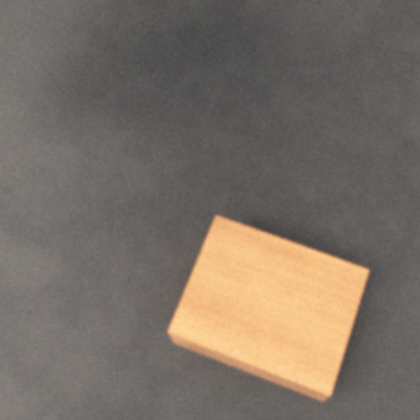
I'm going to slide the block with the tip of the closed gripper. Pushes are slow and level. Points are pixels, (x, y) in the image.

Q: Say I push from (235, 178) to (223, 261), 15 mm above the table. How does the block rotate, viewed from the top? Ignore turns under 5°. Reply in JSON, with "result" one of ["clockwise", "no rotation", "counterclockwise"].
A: {"result": "counterclockwise"}
